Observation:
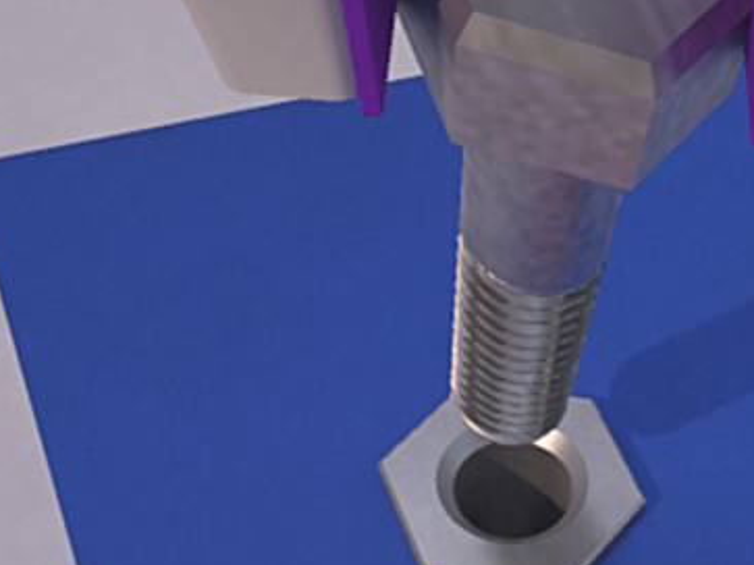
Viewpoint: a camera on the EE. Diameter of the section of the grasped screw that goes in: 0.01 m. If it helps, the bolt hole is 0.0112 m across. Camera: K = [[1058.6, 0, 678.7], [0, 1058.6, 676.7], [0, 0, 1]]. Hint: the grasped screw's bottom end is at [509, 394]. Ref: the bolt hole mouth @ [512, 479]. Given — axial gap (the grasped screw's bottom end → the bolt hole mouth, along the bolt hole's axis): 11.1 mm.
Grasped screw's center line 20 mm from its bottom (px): [533, 244]
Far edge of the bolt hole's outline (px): [510, 430]
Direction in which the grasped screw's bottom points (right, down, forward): [-0.23, 0.25, 0.94]
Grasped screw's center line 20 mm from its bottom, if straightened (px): [499, 199]
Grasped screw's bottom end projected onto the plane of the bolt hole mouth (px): [513, 472]
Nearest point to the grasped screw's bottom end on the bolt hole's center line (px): [508, 402]

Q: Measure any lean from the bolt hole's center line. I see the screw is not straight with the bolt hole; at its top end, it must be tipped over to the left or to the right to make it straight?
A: It must be tipped to the left.

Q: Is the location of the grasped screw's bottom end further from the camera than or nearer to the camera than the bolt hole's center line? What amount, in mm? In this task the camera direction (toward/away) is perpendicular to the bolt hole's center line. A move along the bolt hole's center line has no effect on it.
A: Further, 1 mm

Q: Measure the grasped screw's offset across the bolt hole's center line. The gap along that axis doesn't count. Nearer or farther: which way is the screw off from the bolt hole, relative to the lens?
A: Farther

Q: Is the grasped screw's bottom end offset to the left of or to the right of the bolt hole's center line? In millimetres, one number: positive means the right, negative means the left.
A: 0

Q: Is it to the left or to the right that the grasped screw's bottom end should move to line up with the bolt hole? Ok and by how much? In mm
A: 0 mm

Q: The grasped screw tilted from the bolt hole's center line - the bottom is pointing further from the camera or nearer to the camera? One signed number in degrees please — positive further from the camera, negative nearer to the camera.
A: +10

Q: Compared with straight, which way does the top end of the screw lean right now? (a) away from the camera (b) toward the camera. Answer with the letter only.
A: b
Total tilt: 12 deg
